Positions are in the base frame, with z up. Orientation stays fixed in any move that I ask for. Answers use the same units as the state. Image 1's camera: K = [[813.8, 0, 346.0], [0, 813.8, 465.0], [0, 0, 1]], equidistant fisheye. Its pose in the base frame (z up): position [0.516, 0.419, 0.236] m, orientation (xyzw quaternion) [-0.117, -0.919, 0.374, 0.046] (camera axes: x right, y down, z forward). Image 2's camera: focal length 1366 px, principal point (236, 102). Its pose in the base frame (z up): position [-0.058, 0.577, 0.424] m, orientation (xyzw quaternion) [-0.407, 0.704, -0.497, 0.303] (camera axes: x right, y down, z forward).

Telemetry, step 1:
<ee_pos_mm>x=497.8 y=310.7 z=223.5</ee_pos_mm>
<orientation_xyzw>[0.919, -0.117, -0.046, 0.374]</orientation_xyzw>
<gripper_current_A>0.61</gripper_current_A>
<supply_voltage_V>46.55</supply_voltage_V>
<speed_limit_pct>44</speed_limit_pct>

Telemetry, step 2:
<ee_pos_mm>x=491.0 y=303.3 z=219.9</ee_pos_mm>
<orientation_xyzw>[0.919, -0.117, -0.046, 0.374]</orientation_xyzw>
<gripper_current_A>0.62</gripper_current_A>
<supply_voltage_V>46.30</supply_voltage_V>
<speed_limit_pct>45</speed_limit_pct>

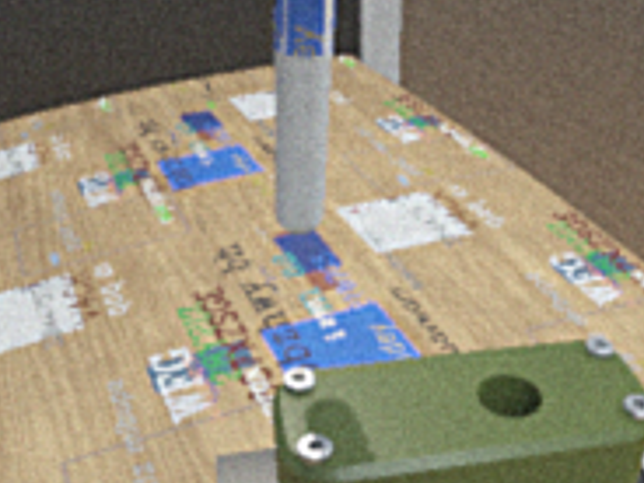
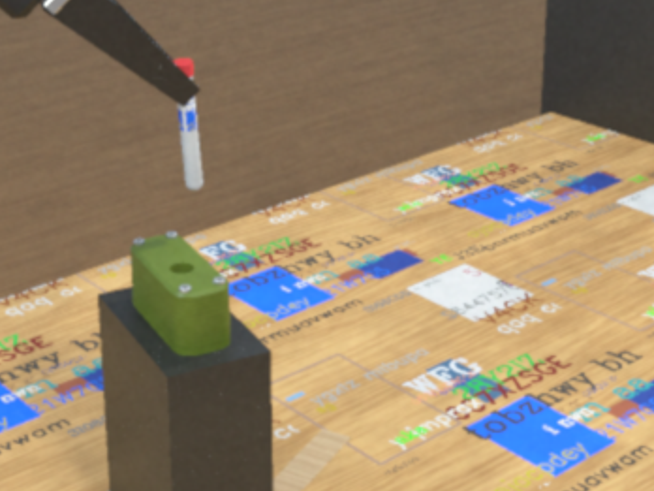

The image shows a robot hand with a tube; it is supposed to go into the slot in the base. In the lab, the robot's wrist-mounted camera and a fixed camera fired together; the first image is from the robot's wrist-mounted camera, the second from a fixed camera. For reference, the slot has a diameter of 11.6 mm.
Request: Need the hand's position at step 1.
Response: x=497.8 y=310.7 z=223.5
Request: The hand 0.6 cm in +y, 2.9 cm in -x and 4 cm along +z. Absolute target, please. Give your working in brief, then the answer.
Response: Now at x=491.0 y=303.3 z=219.9
Move by x=-29.0 y=6.0 z=40.0
x: 491.0 - 29.0 = 462.0
y: 303.3 + 6.0 = 309.3
z: 219.9 + 40.0 = 259.9
So: x=462.0 y=309.3 z=259.9
